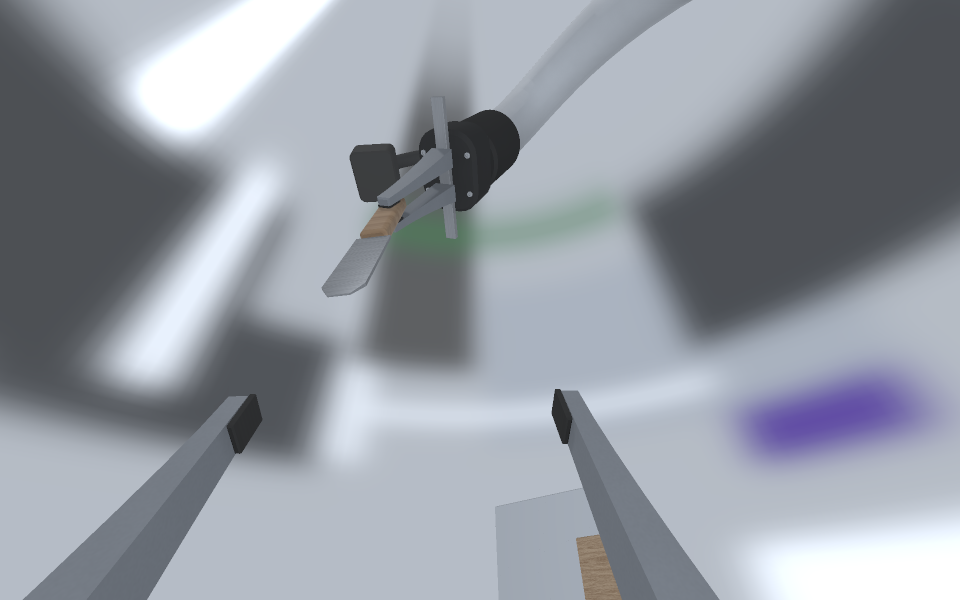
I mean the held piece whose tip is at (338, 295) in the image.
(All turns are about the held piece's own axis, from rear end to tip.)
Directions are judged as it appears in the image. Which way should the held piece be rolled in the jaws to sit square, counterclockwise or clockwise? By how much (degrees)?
Clockwise, 4 degrees
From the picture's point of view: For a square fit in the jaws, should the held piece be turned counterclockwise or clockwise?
Clockwise
